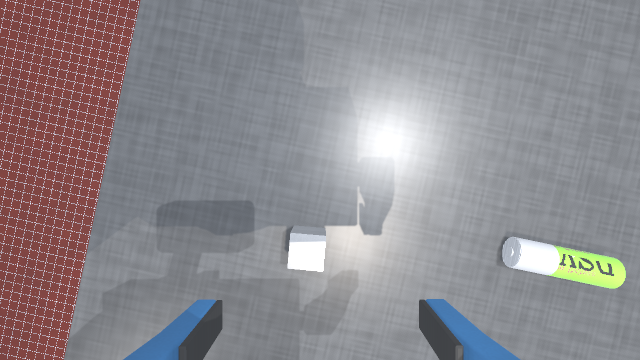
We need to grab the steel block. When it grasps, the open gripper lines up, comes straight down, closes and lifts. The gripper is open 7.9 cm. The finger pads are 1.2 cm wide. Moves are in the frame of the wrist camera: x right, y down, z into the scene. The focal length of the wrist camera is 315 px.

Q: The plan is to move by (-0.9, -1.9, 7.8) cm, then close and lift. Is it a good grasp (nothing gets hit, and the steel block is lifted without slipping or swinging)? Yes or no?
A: Yes
